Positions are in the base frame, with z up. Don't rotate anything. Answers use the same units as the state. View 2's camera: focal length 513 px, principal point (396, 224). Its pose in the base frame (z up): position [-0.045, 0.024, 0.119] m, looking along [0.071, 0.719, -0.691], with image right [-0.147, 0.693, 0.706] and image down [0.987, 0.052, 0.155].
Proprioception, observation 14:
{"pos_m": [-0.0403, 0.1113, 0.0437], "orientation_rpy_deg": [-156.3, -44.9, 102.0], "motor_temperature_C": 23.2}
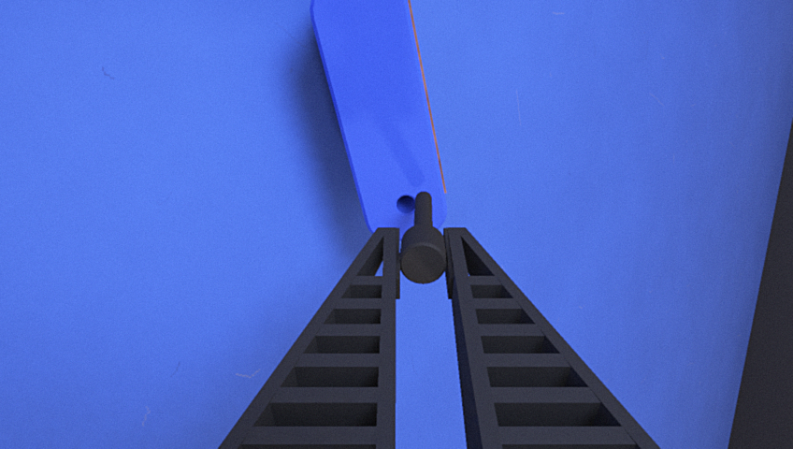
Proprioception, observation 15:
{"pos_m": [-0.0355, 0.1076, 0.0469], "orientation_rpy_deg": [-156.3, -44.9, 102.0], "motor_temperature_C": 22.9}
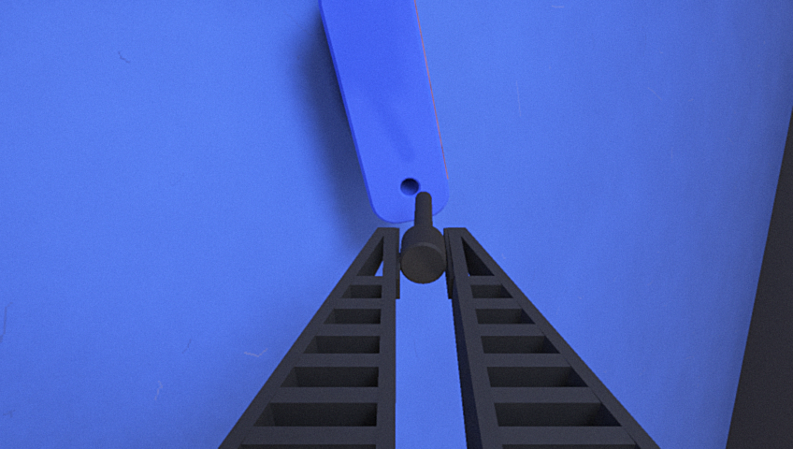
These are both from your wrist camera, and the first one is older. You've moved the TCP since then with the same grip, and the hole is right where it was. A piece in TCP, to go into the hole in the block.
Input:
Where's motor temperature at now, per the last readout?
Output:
22.9 C
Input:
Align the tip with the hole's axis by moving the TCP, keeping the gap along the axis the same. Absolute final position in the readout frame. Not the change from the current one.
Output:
[-0.0341, 0.1057, 0.0445]
